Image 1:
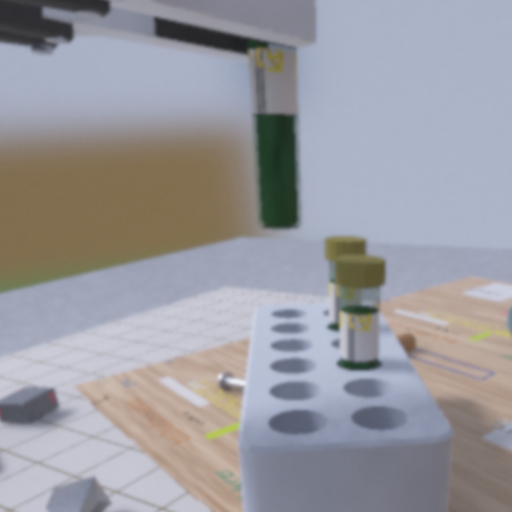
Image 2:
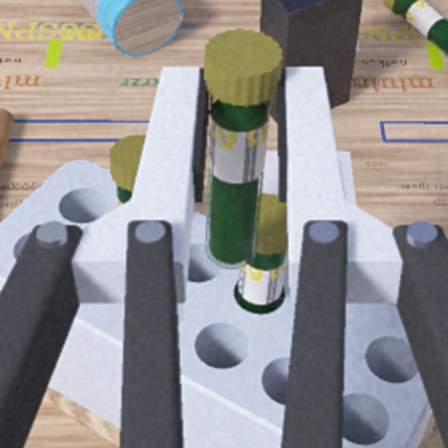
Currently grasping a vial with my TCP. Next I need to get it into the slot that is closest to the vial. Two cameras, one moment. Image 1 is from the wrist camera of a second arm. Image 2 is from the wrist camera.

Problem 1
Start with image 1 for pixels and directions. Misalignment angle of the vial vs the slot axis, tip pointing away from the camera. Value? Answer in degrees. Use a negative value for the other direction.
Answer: -1
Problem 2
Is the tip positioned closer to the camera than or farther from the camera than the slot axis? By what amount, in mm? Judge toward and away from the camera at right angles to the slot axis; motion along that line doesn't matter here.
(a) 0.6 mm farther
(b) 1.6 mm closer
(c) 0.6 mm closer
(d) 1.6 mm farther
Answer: b
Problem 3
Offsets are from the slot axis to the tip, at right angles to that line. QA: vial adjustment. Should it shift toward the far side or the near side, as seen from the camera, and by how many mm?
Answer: Far side, 1.6 mm
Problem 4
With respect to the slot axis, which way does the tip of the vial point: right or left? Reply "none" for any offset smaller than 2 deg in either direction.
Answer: none
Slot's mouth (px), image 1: (293, 365)
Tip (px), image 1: (280, 226)
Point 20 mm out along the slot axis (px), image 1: (291, 301)
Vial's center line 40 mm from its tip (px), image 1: (273, 64)
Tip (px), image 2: (230, 251)
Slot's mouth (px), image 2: (222, 345)
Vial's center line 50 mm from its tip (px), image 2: (241, 83)
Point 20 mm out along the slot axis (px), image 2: (225, 298)
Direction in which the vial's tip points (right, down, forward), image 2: [-0.07, 0.75, 0.66]
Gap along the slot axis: 41.4 mm
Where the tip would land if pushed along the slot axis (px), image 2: (222, 354)
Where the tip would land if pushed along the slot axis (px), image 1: (285, 367)
